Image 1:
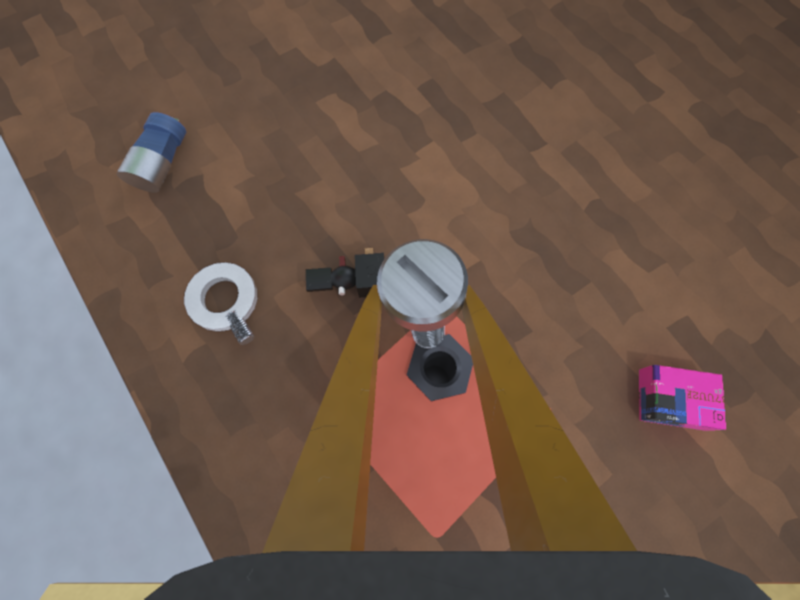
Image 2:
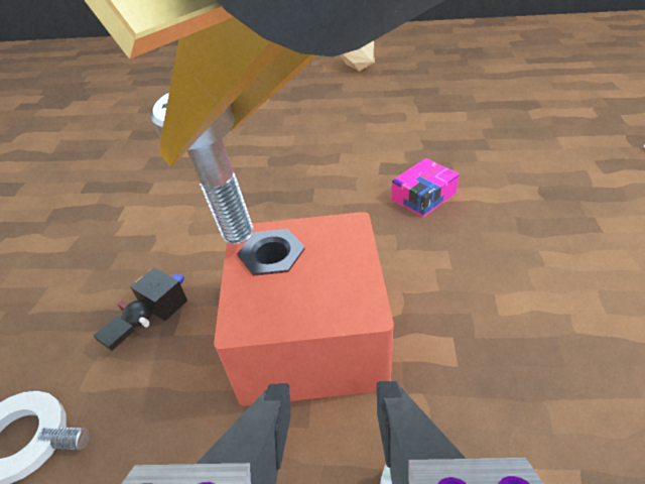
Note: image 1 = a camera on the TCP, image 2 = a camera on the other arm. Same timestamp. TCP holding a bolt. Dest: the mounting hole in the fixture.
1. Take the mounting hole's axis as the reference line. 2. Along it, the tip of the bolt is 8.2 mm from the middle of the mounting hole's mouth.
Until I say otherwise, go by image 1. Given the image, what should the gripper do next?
Swing the bolt's top 5 deg right, pivoting on its leading end. Move the bolt 6.3 mm right and 15.1 mm toward the bottom of the picture. Then slide it straight in.
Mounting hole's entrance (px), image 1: (440, 366)
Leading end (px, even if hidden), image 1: (428, 332)
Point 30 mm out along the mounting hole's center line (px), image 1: (446, 354)
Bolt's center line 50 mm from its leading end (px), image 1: (424, 300)
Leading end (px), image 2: (238, 233)
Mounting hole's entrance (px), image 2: (270, 250)
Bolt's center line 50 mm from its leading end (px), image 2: (207, 152)
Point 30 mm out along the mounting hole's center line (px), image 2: (260, 203)
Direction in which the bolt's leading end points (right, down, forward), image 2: [0.11, 0.67, 0.73]
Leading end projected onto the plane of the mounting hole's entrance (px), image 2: (241, 245)
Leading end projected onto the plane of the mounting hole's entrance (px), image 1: (427, 336)

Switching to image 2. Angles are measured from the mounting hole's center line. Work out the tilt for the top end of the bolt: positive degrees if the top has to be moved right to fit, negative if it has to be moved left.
+4°

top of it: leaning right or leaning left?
left
